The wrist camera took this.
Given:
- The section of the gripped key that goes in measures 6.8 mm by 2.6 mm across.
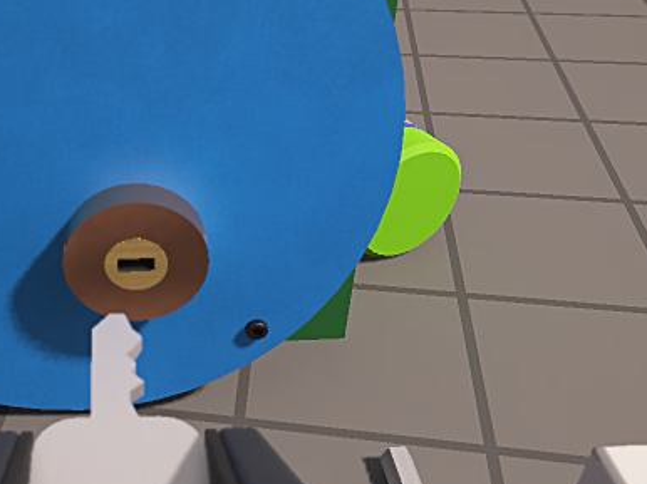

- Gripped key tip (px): (116, 320)
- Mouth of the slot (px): (136, 264)
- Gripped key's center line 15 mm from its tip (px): (118, 401)
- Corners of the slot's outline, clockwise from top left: (117, 259), (154, 257), (155, 270), (117, 272)
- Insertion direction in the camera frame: [-0.02, -0.61, 0.79]
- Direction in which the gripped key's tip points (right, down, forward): [-0.03, -0.65, 0.76]
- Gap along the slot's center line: 45.9 mm
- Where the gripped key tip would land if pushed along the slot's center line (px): (115, 160)
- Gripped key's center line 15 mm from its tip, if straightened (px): (117, 396)
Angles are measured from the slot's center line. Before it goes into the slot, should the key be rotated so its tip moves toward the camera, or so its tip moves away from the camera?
It should be rotated so its tip moves away from the camera.
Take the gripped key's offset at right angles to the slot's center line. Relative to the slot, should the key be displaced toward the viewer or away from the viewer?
Away from the viewer
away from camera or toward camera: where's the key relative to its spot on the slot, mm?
toward camera, 24.0 mm
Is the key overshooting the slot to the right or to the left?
left
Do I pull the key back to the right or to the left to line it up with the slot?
right
